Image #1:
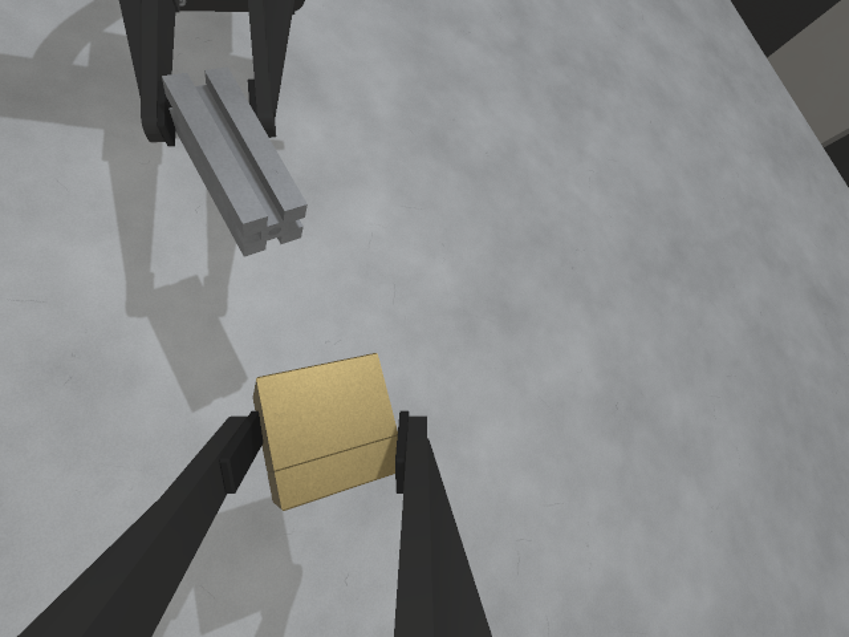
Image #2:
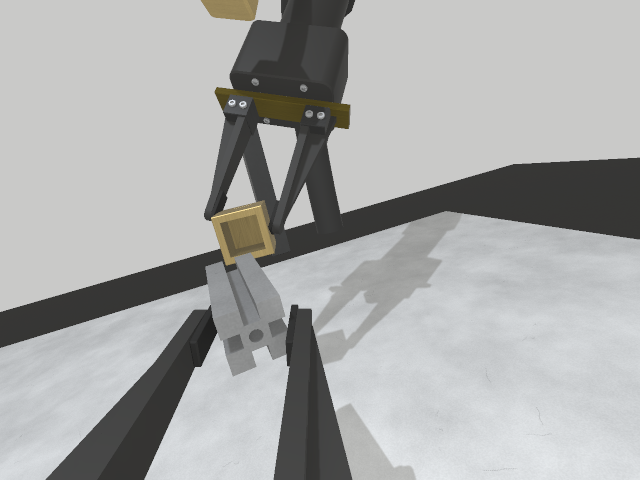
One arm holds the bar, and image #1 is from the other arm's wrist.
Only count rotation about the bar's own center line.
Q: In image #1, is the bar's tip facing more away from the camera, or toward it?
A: Toward
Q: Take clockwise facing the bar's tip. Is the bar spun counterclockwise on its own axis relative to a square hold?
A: No
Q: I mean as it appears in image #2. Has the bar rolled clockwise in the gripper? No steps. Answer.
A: No
